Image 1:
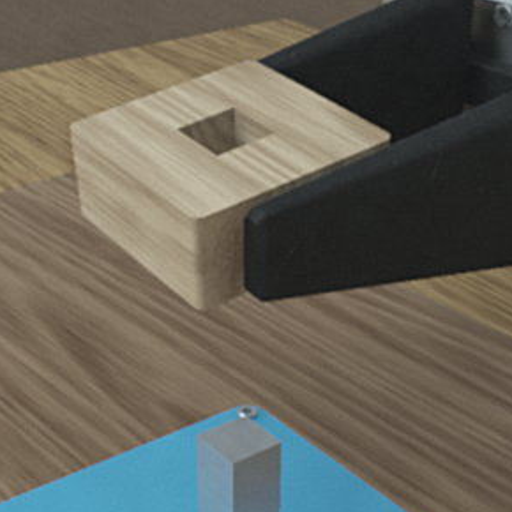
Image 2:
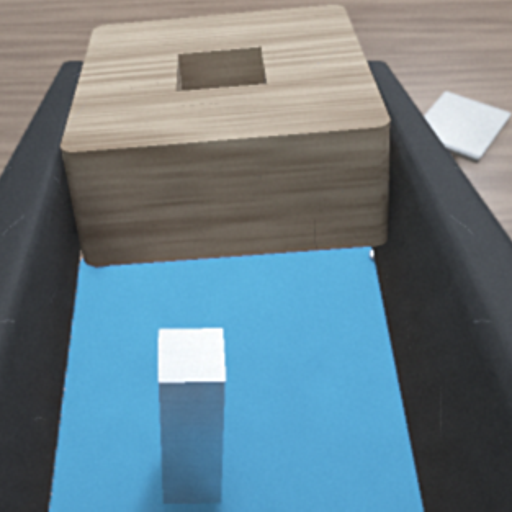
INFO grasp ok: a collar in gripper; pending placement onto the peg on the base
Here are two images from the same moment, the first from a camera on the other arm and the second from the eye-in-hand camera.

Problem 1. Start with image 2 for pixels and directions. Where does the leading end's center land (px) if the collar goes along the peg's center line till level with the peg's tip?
[224, 363]
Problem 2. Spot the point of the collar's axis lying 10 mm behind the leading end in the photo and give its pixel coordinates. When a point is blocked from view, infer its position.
[224, 119]
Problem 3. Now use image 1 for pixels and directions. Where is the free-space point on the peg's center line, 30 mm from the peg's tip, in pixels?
[239, 307]
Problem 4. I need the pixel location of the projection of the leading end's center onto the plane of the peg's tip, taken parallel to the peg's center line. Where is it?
[230, 421]
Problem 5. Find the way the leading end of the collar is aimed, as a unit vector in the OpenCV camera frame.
[0.07, 0.77, 0.64]
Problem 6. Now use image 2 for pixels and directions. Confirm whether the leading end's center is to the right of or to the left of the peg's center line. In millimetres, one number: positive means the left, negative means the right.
-6.2
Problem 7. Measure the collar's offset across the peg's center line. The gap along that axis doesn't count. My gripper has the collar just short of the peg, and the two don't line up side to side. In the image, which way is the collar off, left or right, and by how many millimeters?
Right, 6.2 mm
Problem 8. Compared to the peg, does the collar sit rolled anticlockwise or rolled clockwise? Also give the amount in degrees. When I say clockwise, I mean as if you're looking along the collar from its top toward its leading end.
1° clockwise
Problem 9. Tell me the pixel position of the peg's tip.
[191, 354]
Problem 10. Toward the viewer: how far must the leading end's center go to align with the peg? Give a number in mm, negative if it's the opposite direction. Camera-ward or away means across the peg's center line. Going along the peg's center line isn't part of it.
-2.0
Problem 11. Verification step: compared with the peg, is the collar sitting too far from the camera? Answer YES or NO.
NO
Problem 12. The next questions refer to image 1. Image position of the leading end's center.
[230, 220]
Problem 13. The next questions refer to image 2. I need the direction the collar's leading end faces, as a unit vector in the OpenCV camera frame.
[0.10, 0.87, 0.48]
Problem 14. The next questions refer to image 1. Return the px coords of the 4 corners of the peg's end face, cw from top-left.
[197, 434], [245, 415], [282, 442], [233, 463]
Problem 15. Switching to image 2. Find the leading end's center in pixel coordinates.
[230, 175]
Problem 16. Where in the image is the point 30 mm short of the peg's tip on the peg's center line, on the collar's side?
[190, 237]
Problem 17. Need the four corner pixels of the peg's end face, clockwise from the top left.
[159, 329], [222, 328], [225, 380], [158, 381]
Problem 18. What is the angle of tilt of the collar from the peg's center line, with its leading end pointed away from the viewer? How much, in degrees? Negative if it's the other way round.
-6
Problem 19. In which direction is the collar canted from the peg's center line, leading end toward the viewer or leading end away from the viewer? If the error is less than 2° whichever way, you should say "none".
toward
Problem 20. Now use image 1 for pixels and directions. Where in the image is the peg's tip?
[239, 438]
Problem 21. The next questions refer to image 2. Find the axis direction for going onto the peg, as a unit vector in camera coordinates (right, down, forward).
[0.00, 0.81, 0.58]
